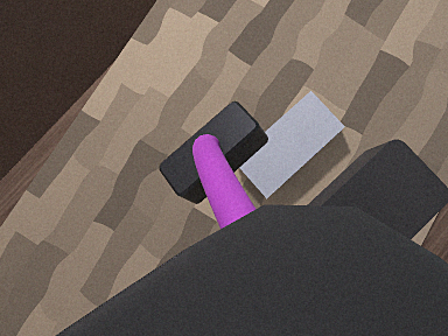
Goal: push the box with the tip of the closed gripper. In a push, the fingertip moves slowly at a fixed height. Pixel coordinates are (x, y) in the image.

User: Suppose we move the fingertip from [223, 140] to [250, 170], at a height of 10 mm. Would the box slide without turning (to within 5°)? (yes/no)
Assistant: no
